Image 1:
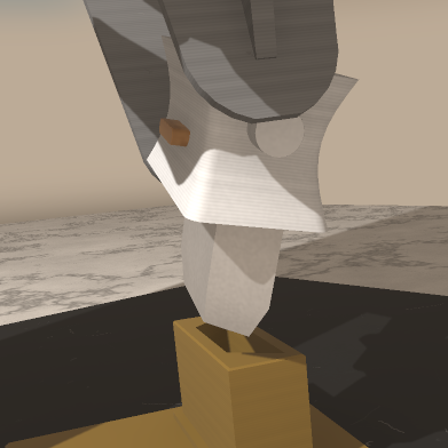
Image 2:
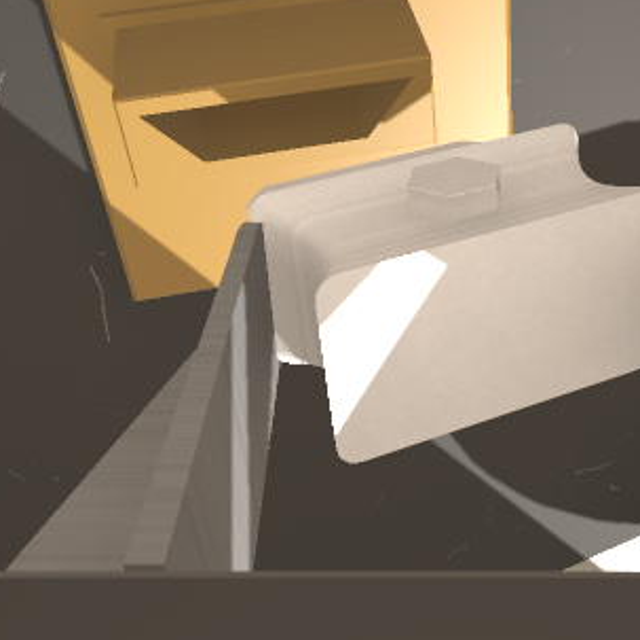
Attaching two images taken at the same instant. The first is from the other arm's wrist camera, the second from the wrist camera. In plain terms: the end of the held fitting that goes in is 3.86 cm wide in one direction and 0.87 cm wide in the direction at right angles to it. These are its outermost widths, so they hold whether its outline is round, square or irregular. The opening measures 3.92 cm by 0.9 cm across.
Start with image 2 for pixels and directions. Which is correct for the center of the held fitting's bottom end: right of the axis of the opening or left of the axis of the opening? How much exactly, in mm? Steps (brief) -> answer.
Leading end at (367,184), opening at (282,123)
Gap along the axis ≈ 9.8 mm
Pushed straight in, it lands at (357,149)
Its miss has a component of 66.7 px right
Scale that way ≈ 6.84 px/mm
Offset = 66.7 / 6.84 = 9.8 mm
Answer: right, 9.8 mm
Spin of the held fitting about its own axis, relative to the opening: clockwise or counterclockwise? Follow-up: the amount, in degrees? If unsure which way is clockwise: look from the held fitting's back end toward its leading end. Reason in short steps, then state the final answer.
Across its leading end, its midline runs from (273,207) to (455,163)
Matched to the opening, that would run from (274,211) to (454,160)
So it's rolled about 2° clockwise
Answer: clockwise, 2°
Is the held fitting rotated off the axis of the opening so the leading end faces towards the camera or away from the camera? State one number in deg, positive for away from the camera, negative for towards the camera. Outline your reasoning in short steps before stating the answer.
Leading end at (367,184)
30 mm back along its center line: (456,267)
If it were straight, that would be at (404,318)
The difference has a component of 30.2 px towards the camera
At about 6.3 px/mm, that's 30.2 / 6.3 = 4.8 mm
Its back end leans asin(4.8 / 30) = 9° that way, so its leading end points away from the camera
Answer: 9
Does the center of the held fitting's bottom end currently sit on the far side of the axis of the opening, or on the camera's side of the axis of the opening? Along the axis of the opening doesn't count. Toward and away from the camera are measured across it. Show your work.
Image 2: leading end at (367,184), opening at (282,123)
Image 1: leading end at (210,301), opening at (230,335)
Let g be the gap along the axis, d the offset away from image 2's camera, and s the offset to the right in image 2
s ≈ 9.8 mm
In image 2 it looks 10.4 mm out along the axis: 0.5 g + 0.86 d - 0.05 s = 10.4
In image 1 it looks 6.6 mm out along the axis: 0.97 g - 0.08 d - 0.23 s = 6.6
Solving: g = 9.7 mm, d = 7.0 mm
Answer: far side
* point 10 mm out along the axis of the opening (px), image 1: (226,288)
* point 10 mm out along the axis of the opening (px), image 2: (289,160)
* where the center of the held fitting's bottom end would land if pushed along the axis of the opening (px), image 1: (215,351)
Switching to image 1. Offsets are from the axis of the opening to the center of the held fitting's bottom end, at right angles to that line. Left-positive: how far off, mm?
3.3 mm
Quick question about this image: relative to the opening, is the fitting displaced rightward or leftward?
It's displaced leftward.
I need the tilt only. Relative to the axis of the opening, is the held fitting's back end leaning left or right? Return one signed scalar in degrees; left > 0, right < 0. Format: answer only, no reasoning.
-13
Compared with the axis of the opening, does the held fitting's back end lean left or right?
right
